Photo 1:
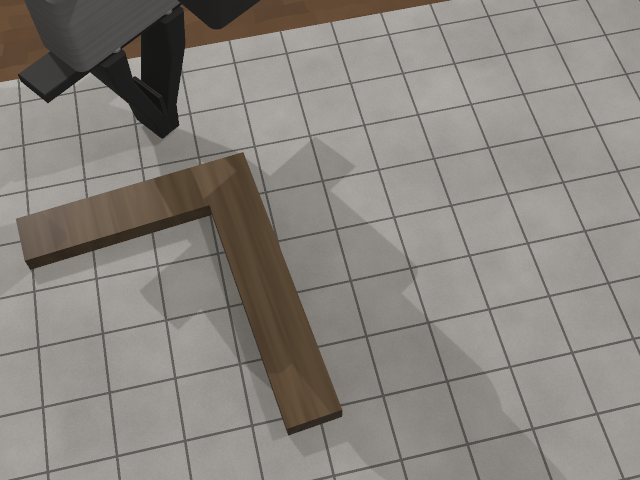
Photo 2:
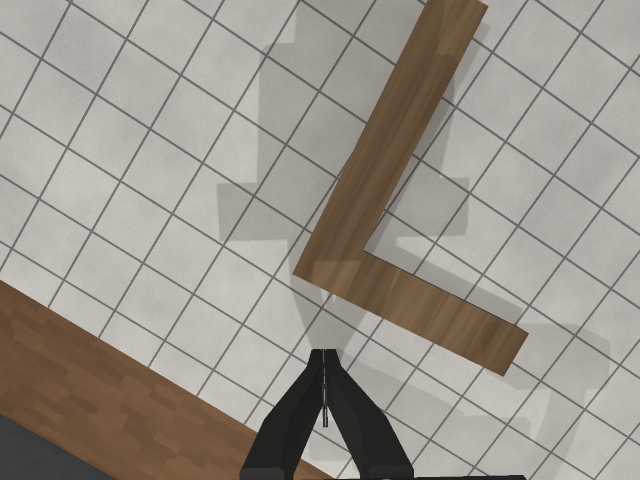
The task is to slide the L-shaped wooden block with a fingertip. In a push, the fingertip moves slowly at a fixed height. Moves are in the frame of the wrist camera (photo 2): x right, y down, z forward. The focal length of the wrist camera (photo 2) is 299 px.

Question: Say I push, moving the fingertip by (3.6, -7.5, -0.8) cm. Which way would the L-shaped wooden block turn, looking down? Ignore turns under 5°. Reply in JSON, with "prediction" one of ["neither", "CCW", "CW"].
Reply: {"prediction": "neither"}

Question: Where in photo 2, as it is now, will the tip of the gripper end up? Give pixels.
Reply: (391, 233)

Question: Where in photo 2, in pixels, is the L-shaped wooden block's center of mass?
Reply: (402, 213)

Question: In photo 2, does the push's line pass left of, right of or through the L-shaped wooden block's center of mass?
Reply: Through it
